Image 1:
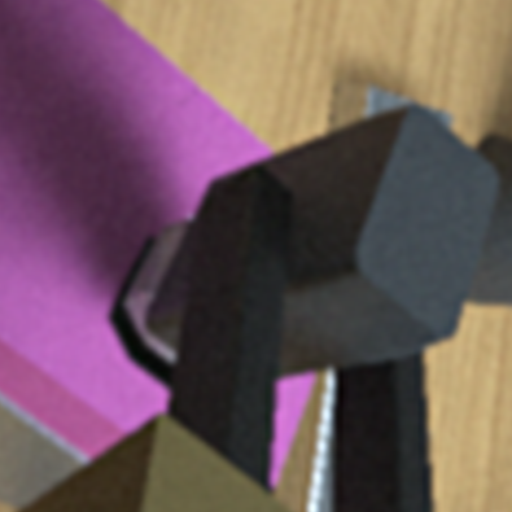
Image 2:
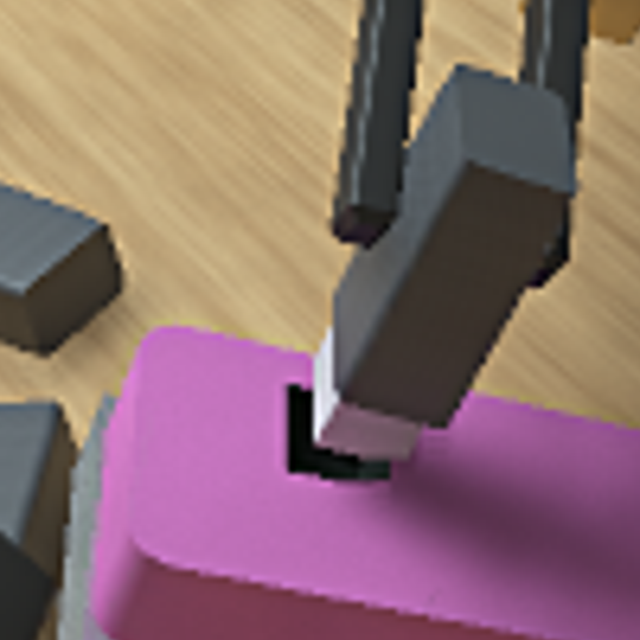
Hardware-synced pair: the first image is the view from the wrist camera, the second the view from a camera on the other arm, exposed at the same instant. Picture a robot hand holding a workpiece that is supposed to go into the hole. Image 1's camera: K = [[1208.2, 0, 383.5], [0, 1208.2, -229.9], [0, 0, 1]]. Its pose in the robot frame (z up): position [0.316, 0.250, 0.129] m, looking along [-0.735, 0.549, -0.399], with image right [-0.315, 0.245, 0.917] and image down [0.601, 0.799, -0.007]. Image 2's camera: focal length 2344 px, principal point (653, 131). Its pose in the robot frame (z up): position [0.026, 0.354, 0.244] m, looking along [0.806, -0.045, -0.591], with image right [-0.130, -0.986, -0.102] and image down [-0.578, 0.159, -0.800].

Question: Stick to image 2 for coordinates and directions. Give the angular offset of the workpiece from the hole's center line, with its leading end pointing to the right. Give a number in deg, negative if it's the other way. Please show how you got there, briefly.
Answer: Leading end at (359, 416)
30 mm back along its center line: (452, 243)
If it were straight, that would be at (440, 239)
The difference has a component of 12.7 px to the right
At about 8.27 px/mm, that's 12.7 / 8.27 = 1.5 mm
Its tail end leans asin(1.5 / 30) = 3° that way, so its leading end points to the left
=> -3

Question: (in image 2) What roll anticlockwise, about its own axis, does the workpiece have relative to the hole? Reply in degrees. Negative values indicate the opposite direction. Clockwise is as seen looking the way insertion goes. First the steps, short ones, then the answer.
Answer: Across its leading end, its midline runs from (312, 404) to (405, 428)
Matched to the hole, that would run from (312, 404) to (405, 428)
So it's rolled about 0°
=> 0

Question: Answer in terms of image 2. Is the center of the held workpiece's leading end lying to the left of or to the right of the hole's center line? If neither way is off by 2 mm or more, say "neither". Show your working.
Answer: Leading end at (359, 416), hole at (337, 437)
Gap along the axis ≈ 4.5 mm
Pushed straight in, it lands at (347, 441)
Its miss has a component of 11.3 px to the right
Scale that way ≈ 7.81 px/mm
Offset = 11.3 / 7.81 = 1.4 mm
=> neither

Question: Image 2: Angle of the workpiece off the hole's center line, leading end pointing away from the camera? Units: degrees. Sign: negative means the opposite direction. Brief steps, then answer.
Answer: Leading end at (359, 416)
30 mm back along its center line: (452, 243)
If it were straight, that would be at (440, 239)
The difference has a component of 1.4 px further from the camera
At about 4.65 px/mm, that's 1.4 / 4.65 = 0.3 mm
Its tail end leans asin(0.3 / 30) = 1° that way, so its leading end points nearer to the camera
=> -1
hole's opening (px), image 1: (165, 306)
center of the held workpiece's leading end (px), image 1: (179, 292)
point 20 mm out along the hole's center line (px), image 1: (259, 285)
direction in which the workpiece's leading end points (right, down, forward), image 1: [-0.65, 0.43, 0.63]
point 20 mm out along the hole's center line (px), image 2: (389, 322)
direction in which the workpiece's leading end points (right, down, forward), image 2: [-0.44, 0.76, 0.48]
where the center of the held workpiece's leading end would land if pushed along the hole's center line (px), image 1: (159, 297)

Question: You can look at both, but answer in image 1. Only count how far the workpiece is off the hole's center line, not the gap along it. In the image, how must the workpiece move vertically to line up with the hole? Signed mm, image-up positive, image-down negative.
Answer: -1.2 mm

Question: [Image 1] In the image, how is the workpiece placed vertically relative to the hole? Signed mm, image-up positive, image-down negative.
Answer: +1.2 mm
